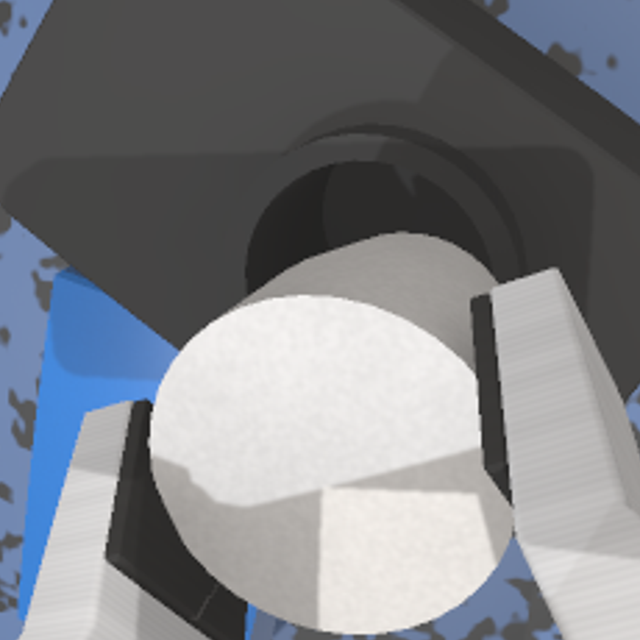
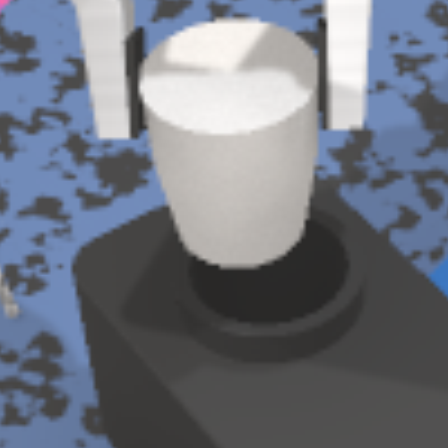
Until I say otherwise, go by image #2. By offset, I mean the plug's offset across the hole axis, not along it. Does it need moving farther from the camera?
No.
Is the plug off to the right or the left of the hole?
It's off to the left.
